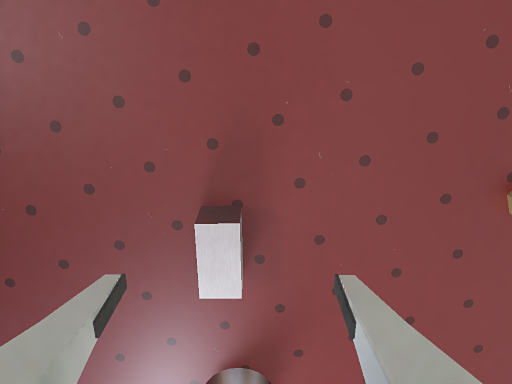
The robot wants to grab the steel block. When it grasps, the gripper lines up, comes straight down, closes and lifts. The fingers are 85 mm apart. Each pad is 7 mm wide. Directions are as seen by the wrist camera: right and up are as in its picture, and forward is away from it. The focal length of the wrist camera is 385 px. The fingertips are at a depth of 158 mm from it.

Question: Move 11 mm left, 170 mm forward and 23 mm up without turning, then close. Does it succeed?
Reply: No.
